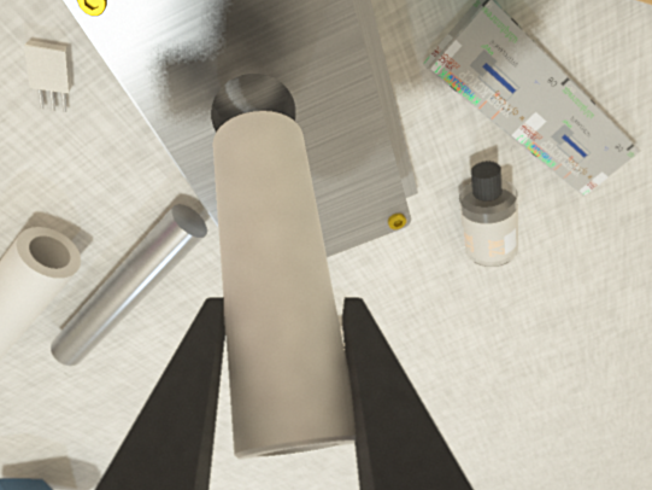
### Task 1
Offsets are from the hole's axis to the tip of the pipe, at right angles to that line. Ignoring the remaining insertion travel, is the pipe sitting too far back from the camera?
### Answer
Yes.
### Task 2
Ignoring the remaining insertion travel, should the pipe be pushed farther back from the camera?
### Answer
No.
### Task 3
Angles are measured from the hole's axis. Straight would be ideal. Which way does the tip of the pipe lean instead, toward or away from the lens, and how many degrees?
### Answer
Toward the lens, 20.0°
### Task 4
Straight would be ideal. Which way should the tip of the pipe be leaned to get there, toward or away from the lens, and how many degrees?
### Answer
Away from the lens, 20.0°
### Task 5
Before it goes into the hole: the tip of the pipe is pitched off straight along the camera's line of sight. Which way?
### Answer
Toward the lens
